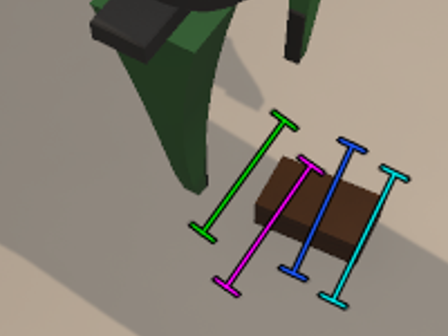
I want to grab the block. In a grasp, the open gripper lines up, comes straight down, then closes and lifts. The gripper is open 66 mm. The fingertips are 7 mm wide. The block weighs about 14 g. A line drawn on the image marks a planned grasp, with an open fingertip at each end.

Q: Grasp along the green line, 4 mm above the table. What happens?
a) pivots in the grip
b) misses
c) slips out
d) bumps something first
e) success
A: b
